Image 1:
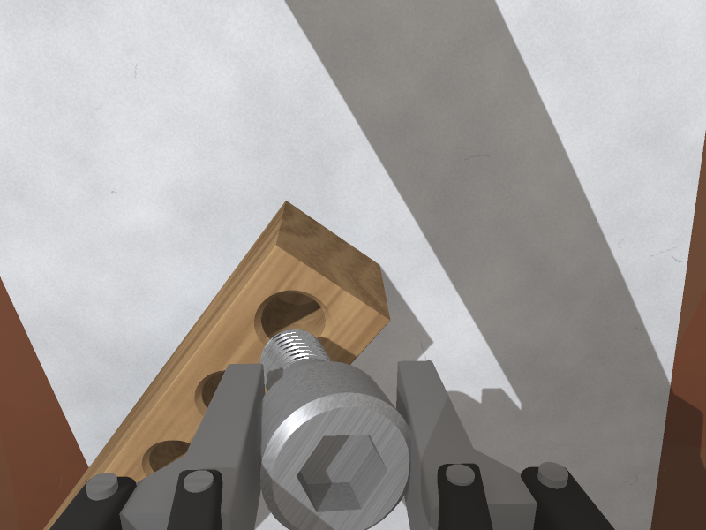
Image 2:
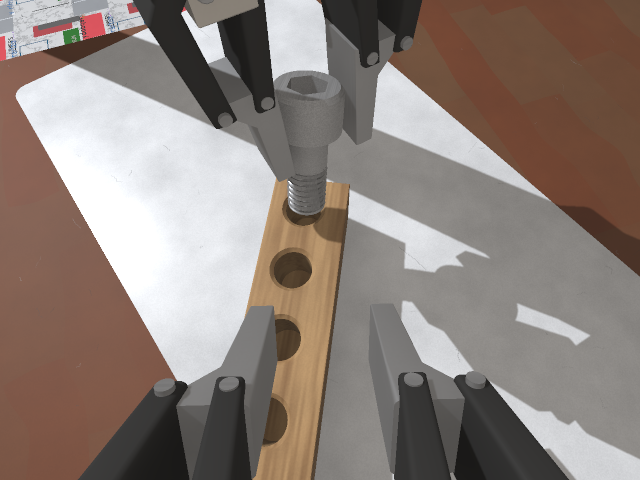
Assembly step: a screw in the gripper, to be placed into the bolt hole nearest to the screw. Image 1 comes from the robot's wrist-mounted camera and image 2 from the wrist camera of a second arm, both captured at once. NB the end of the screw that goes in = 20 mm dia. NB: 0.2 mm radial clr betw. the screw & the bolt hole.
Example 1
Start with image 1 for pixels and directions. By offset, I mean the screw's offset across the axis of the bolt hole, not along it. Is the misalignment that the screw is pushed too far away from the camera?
Yes
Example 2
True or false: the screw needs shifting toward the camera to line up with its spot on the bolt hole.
True
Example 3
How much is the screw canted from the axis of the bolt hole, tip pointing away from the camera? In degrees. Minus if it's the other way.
15.9
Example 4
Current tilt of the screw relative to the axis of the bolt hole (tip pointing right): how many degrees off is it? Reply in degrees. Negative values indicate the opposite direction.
-10.6
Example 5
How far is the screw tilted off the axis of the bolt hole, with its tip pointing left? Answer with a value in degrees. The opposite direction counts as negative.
10.6
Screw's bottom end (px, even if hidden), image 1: [292, 359]
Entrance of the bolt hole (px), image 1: [293, 324]
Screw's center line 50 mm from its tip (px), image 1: [327, 438]
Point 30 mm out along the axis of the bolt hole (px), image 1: [286, 383]
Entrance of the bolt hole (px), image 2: [303, 208]
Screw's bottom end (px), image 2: [306, 203]
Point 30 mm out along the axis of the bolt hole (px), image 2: [298, 178]
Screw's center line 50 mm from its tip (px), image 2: [307, 116]
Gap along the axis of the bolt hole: 12.1 mm
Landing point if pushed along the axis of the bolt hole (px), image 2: [308, 214]
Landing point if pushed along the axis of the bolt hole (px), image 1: [294, 337]
